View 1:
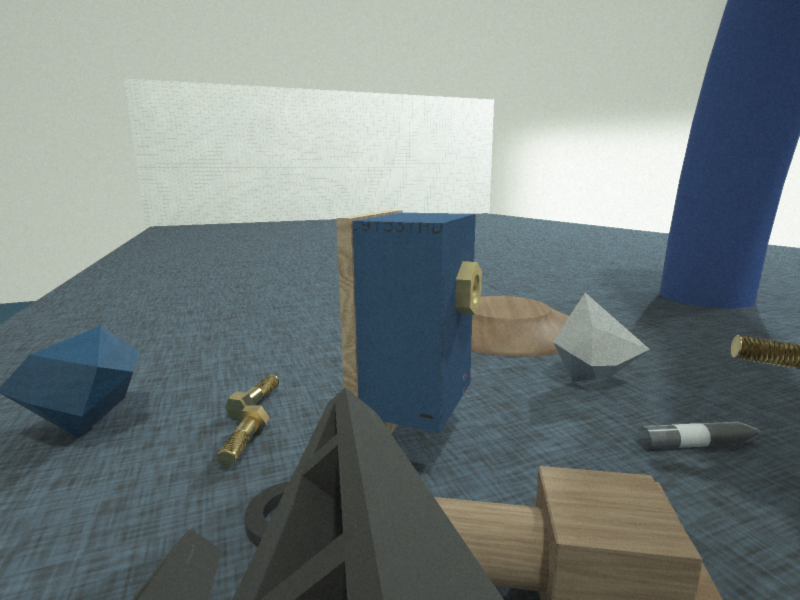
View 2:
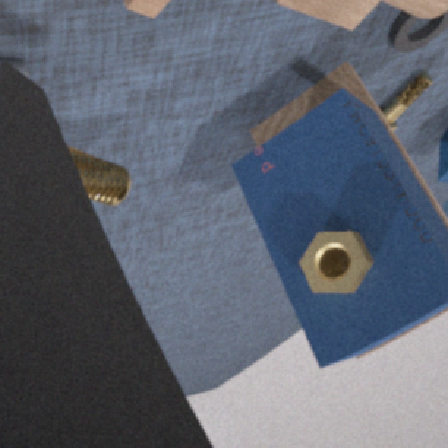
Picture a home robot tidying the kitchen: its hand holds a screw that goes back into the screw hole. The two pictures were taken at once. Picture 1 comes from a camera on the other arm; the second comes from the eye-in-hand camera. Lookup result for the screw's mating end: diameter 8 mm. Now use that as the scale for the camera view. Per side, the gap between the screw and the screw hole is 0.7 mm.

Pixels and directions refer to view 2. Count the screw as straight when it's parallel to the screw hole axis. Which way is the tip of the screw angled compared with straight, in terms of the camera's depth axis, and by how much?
Toward the camera, 4.3°

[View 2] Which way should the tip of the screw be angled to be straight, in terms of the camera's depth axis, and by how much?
Away from the camera, 4.3°

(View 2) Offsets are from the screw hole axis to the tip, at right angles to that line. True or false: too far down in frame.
False

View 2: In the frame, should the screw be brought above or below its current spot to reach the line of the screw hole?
Below

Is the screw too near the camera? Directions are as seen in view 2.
No

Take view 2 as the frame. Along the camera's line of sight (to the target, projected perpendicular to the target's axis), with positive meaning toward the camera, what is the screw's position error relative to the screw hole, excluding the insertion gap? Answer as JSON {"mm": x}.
{"mm": -9}
